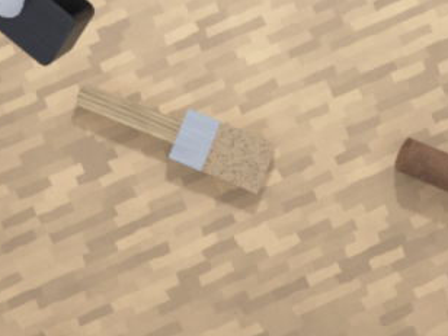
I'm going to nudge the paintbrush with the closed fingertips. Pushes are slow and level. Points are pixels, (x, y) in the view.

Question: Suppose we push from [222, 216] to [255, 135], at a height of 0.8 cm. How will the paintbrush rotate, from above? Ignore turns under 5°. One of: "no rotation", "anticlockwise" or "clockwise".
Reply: anticlockwise
